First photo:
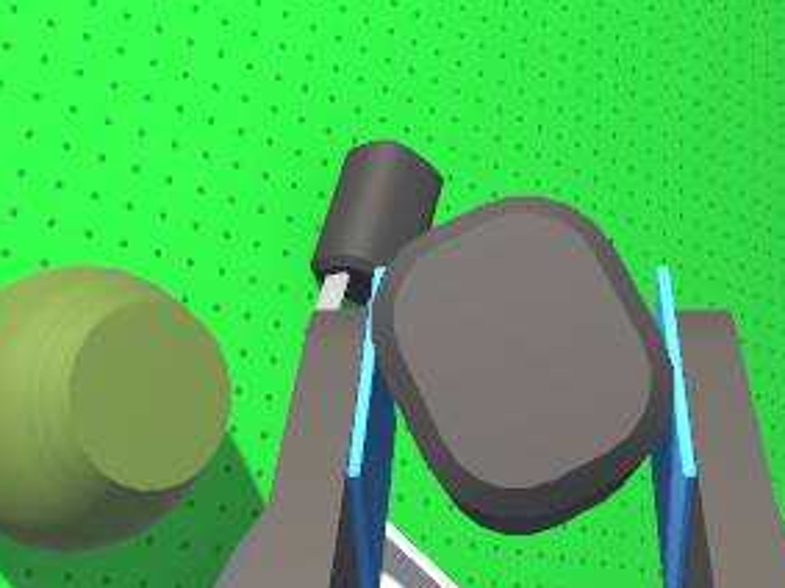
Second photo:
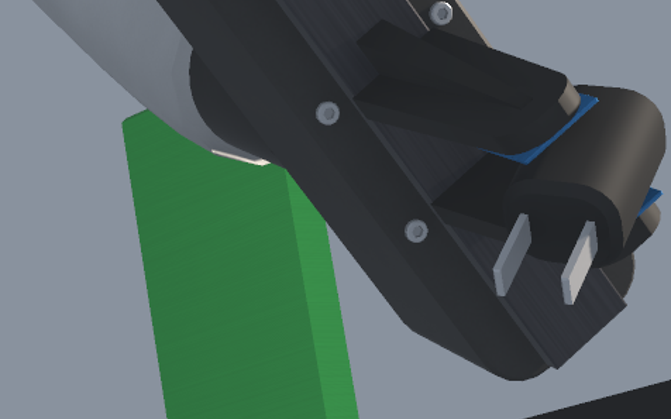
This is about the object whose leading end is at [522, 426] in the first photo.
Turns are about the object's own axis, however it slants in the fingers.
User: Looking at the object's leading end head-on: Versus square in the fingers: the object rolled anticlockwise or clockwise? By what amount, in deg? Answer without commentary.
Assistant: Clockwise, 27 degrees
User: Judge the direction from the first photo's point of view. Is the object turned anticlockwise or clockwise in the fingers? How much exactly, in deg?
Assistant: Anticlockwise, 27 degrees
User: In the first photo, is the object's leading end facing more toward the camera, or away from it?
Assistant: Away
